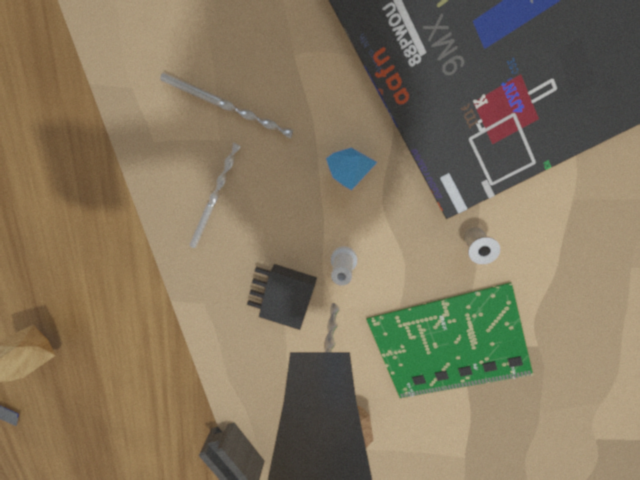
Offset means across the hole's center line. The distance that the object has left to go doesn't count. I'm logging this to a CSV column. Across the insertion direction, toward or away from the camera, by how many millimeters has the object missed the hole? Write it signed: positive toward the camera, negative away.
-1.5
